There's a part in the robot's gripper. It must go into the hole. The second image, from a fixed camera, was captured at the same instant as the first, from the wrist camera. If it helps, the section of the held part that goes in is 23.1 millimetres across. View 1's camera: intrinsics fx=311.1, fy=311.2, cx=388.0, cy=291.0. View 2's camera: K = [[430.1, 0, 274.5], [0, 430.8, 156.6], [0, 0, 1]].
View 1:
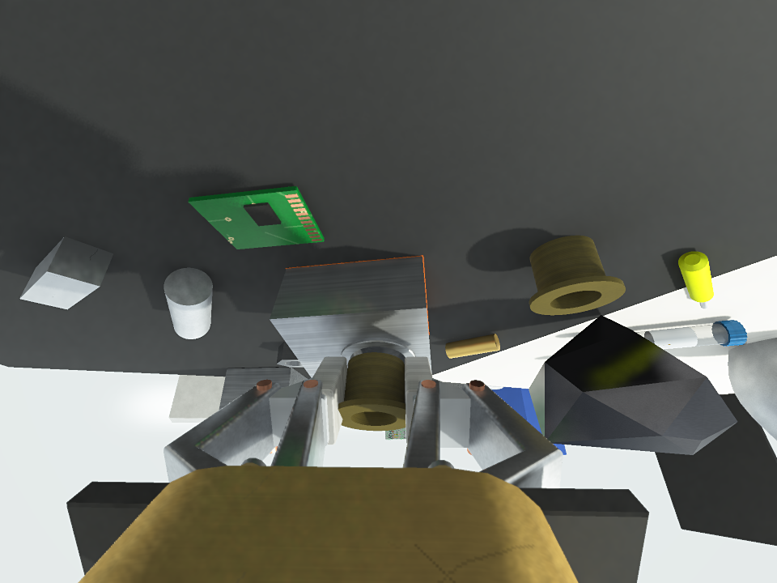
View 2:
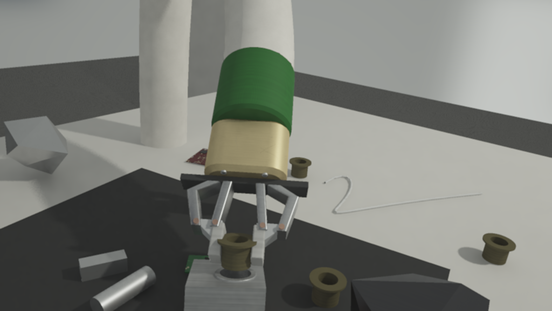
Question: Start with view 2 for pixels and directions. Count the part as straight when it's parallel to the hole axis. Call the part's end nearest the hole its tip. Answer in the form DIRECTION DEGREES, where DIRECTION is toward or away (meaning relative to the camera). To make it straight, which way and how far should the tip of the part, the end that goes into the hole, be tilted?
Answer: toward 2
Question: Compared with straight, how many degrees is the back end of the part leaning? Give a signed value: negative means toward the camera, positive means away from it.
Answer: -2°
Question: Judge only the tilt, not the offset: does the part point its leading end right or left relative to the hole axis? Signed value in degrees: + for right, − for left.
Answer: 0
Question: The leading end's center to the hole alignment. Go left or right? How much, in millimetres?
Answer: Left, 0.1 mm
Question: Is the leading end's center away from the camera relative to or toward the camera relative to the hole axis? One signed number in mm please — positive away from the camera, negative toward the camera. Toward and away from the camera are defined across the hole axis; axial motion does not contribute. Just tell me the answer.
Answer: 4.7
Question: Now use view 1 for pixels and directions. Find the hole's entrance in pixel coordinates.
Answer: (378,361)
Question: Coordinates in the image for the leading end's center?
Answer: (376,365)
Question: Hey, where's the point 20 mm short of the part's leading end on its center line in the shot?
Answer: (374,416)
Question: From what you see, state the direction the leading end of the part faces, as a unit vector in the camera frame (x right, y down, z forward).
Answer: [0.02, -0.78, 0.63]
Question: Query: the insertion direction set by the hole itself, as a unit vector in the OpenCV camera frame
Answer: [0.02, -0.75, 0.66]
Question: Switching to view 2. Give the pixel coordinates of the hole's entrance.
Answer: (235,272)
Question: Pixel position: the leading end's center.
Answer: (236,265)
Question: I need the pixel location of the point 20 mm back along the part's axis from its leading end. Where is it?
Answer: (237,240)
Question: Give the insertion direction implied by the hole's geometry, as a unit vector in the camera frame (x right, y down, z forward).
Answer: [-0.06, 0.99, 0.09]
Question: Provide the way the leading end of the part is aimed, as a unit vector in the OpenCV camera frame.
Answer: [-0.06, 0.99, 0.14]
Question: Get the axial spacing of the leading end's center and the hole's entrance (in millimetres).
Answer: 4.5 mm
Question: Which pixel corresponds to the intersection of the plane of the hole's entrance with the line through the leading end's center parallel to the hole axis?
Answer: (235,270)
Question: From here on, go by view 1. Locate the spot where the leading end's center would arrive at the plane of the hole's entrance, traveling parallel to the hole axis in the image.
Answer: (376,356)
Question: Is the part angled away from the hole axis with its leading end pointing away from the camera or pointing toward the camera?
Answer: Toward
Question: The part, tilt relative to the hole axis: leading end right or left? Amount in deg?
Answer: 0 degrees
